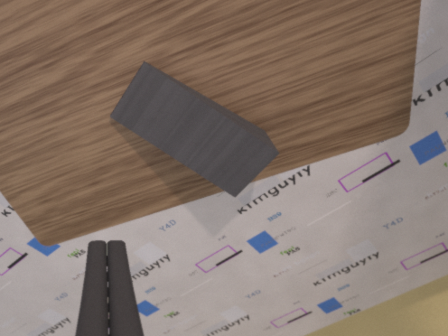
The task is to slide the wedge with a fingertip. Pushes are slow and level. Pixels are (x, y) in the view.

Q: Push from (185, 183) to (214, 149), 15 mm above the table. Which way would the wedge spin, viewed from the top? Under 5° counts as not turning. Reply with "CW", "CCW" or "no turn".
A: CCW
